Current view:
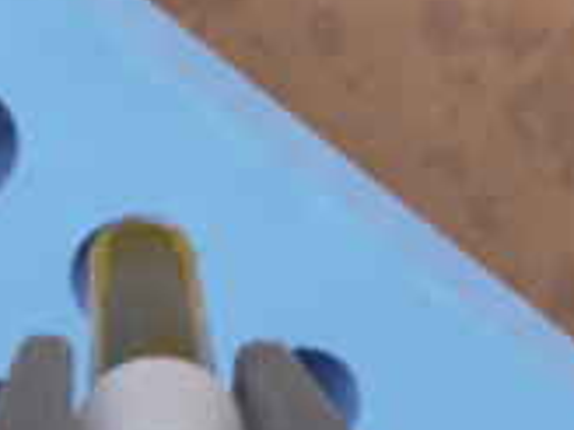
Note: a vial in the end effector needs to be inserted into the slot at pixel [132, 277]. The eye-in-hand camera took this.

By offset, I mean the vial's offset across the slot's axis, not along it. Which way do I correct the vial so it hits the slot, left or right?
left
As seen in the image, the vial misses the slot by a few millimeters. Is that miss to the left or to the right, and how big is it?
To the right, 1.5 mm
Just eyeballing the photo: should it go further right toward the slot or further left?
It should go further left.
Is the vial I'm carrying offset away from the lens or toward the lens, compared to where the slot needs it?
It's offset toward the lens.
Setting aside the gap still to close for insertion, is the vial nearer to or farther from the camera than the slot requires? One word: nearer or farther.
nearer
